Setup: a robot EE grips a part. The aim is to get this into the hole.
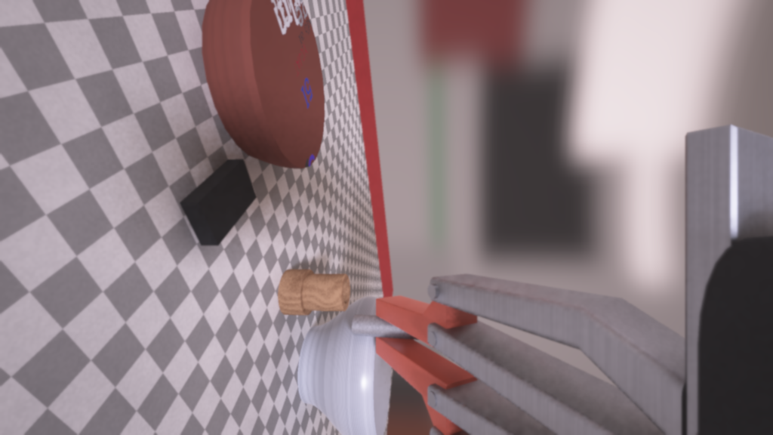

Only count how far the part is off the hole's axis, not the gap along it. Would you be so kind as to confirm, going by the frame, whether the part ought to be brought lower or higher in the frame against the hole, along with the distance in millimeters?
Higher, 13.9 mm
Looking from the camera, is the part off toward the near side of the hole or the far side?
Far side
